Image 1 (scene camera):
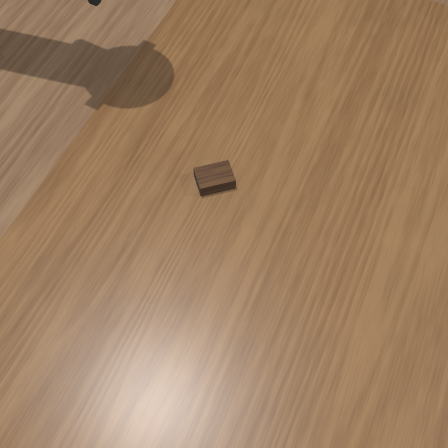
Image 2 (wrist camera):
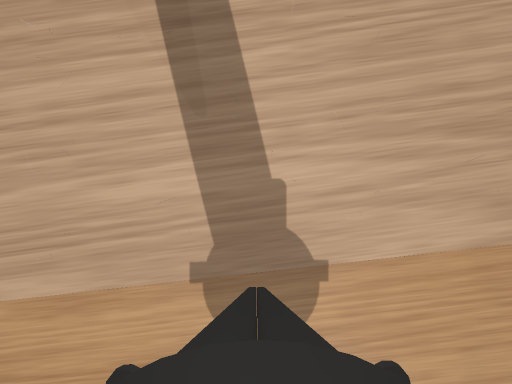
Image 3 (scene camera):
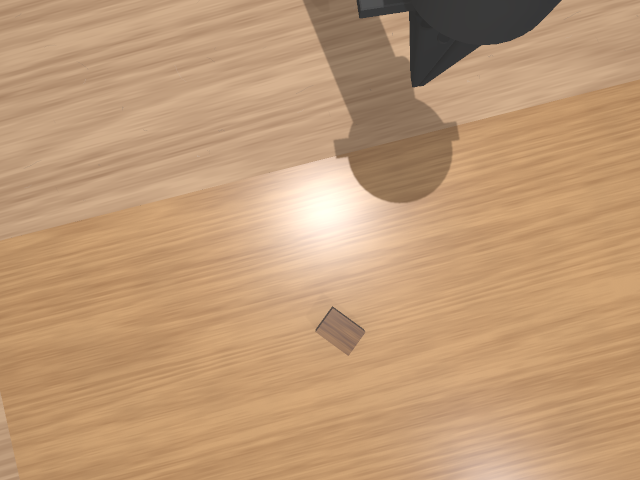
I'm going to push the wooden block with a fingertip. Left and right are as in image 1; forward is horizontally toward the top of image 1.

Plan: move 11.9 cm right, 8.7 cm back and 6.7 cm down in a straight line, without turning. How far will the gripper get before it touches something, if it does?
All the way
